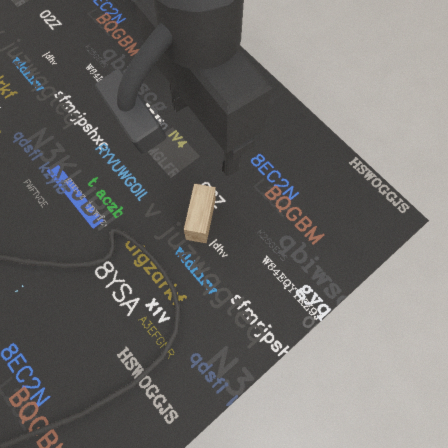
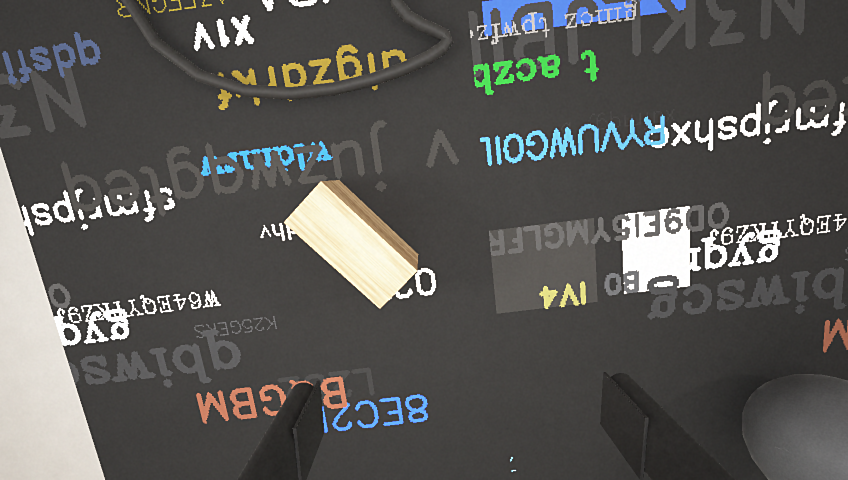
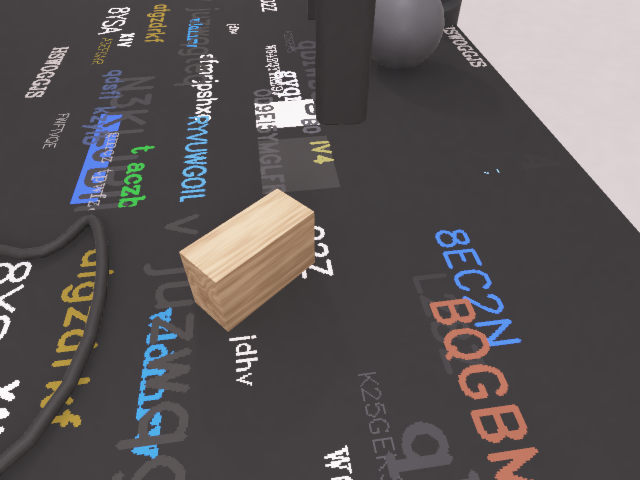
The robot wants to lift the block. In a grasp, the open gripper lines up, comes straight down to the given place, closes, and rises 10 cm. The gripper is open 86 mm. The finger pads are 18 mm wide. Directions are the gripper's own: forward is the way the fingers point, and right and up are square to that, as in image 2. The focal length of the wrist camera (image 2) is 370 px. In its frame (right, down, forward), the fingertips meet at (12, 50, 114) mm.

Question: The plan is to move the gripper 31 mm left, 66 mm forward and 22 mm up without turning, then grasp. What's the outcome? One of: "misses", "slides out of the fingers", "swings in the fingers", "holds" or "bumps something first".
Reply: holds

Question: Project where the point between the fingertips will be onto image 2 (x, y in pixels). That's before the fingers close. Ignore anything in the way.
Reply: (380, 276)
